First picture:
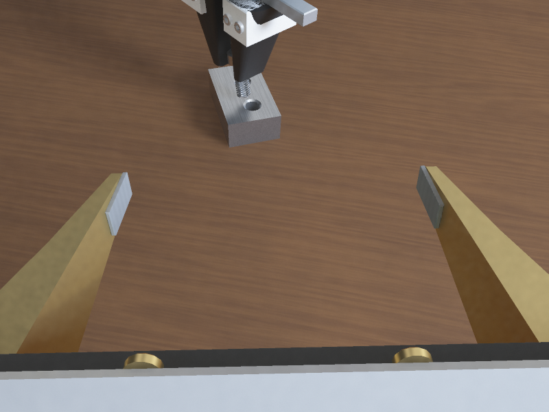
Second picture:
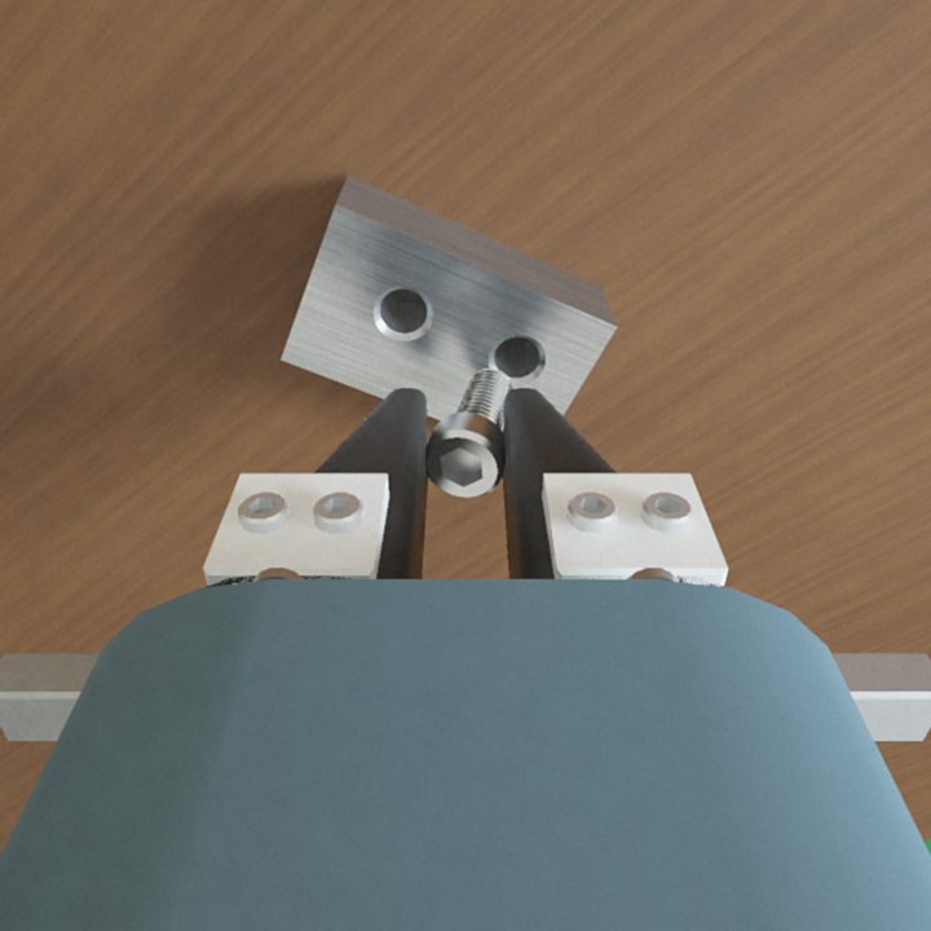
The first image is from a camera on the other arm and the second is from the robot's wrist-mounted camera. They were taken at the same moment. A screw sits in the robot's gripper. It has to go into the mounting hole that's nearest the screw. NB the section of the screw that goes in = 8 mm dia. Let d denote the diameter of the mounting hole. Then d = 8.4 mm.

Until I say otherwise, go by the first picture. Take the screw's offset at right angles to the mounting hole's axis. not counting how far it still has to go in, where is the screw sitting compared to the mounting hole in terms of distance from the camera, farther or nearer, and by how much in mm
farther, 2 mm
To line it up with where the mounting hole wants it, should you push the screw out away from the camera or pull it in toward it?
Pull in
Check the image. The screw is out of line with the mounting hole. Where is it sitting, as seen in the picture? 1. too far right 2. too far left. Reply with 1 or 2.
2
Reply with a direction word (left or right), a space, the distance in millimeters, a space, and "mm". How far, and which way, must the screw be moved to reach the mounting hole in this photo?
right 5 mm
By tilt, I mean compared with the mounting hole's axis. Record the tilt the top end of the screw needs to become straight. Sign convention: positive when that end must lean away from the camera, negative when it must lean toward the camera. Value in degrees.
-10°
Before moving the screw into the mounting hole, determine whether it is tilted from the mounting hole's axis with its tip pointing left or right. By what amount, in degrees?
right, 6°
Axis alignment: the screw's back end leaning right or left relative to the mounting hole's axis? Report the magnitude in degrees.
left, 6°
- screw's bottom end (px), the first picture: [243, 94]
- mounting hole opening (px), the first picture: [252, 104]
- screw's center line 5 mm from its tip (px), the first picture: [242, 86]
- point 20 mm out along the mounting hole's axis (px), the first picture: [252, 75]
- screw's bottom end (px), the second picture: [491, 387]
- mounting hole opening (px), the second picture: [517, 360]
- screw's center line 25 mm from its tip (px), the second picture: [463, 464]
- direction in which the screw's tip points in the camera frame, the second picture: [0.20, -0.55, 0.81]
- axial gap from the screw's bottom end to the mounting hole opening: 5 mm
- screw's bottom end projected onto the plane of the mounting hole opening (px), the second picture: [490, 372]
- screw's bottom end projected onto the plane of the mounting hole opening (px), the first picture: [243, 102]
